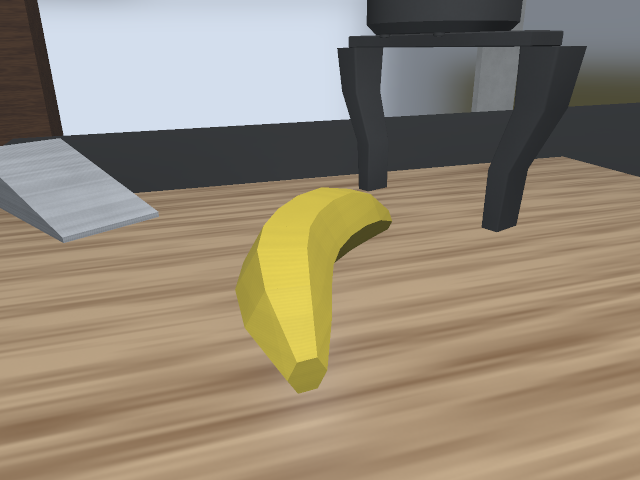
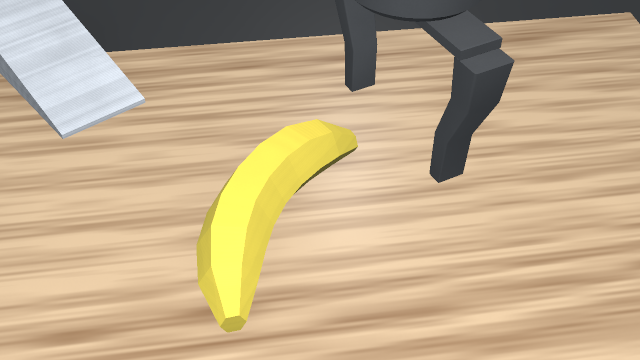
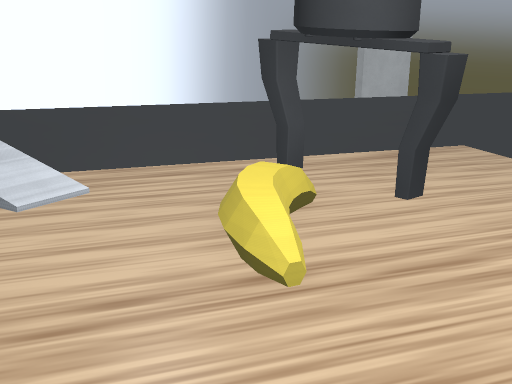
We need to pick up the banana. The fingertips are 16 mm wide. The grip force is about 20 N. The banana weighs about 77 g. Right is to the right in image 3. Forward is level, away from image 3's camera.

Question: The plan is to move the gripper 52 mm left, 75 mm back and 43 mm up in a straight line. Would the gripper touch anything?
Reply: No
